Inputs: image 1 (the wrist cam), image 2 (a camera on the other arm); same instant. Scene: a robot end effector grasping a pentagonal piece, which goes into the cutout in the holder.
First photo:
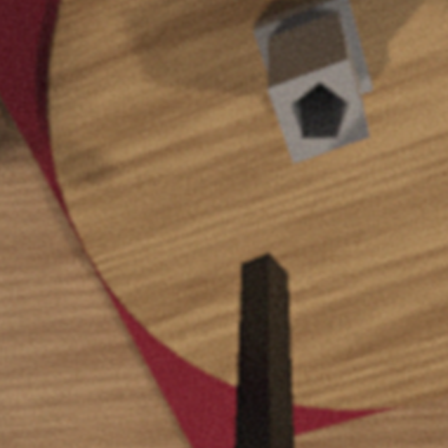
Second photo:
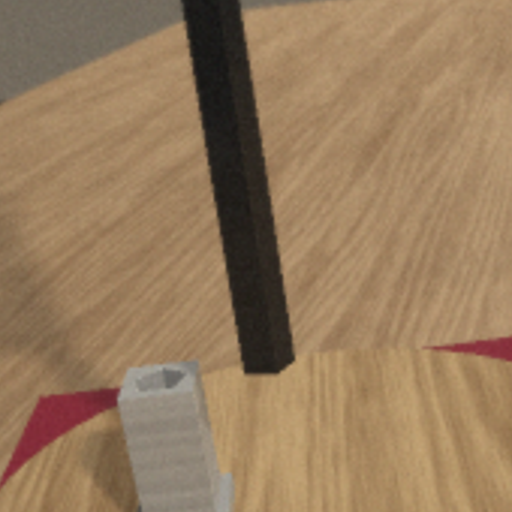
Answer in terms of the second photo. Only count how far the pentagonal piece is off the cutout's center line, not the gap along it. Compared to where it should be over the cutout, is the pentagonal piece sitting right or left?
right

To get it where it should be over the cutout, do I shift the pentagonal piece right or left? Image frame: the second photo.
left

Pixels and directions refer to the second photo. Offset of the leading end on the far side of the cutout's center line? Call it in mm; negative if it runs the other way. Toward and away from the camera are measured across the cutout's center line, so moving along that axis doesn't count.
-19.7

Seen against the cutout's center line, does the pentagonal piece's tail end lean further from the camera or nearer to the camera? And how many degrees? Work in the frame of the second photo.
0 degrees

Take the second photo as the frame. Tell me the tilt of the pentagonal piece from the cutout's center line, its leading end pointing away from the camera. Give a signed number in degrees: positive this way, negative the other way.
0

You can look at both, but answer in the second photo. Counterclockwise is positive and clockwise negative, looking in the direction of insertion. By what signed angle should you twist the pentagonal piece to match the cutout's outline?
+14°

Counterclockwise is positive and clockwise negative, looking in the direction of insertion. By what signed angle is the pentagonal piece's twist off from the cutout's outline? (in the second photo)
-14°
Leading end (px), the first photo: [263, 274]
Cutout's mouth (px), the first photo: [319, 113]
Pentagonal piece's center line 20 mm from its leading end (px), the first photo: [263, 339]
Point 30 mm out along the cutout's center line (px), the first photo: [328, 197]
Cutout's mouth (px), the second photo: [158, 379]
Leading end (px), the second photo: [266, 365]
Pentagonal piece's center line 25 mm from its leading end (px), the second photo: [241, 209]
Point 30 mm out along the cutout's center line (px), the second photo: [126, 212]
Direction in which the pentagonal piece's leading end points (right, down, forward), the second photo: [0.15, 0.94, 0.31]
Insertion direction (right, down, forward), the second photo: [0.15, 0.94, 0.31]
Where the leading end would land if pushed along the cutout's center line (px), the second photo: [273, 408]
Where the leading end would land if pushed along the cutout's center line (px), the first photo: [263, 253]

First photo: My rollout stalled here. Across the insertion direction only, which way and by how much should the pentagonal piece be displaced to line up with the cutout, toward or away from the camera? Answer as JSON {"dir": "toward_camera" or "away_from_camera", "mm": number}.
{"dir": "toward_camera", "mm": 24.2}

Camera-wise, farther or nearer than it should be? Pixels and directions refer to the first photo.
Farther
